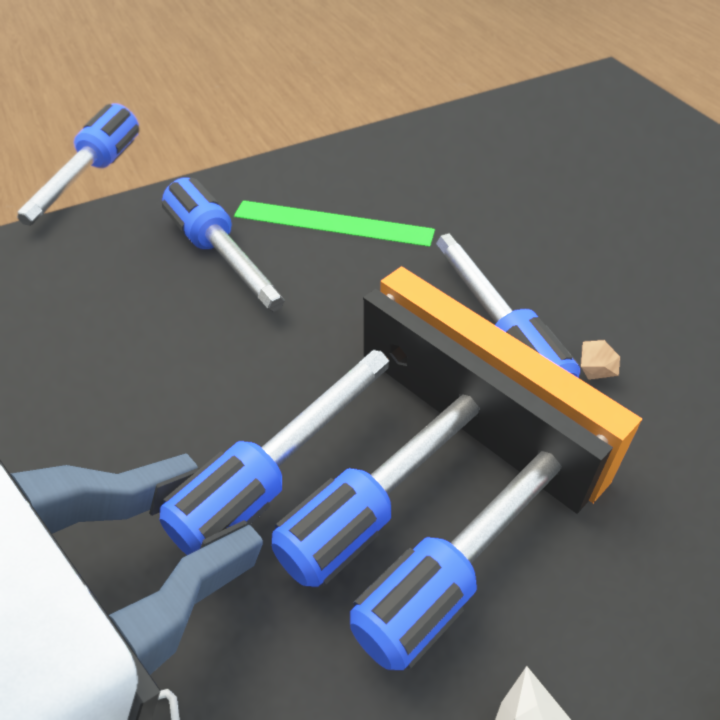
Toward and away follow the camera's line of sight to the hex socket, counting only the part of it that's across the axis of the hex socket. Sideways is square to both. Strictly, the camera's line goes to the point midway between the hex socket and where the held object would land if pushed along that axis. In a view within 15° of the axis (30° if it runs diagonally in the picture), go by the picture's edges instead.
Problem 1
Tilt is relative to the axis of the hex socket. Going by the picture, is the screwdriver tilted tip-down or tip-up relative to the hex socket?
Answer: tip-up
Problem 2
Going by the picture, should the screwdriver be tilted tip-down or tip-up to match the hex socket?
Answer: tip-down
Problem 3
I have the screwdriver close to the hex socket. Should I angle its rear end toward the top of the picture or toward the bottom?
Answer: Top
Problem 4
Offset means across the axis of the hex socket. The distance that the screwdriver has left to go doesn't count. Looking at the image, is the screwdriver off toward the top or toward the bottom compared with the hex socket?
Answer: It's off toward the top of the image.
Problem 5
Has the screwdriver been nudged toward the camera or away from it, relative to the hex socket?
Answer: Toward it
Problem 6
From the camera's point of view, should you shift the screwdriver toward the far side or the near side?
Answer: The far side
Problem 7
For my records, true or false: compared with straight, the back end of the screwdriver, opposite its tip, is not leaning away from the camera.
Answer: True
